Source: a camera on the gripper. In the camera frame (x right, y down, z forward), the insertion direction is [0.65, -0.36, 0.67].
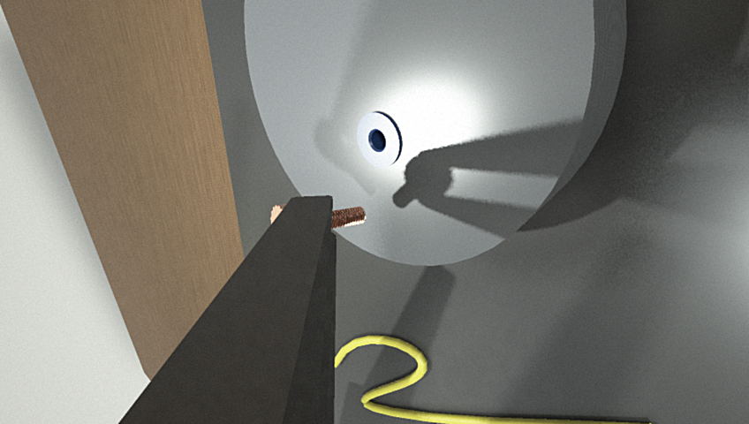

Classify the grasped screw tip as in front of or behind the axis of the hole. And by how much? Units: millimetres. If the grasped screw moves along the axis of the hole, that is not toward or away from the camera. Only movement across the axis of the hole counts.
behind, 11 mm
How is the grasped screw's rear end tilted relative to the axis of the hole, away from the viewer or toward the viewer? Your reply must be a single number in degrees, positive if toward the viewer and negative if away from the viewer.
-8
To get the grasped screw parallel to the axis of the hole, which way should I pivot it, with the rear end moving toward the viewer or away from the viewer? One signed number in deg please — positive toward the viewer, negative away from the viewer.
8
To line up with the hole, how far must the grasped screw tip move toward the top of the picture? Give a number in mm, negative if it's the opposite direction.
20
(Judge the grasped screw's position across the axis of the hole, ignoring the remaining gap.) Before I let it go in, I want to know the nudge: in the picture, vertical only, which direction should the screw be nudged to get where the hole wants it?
Up
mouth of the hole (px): (377, 140)
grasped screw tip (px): (361, 214)
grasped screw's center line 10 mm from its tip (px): (335, 219)
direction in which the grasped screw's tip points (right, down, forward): [0.81, -0.15, 0.56]
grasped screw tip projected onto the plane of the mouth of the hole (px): (380, 204)
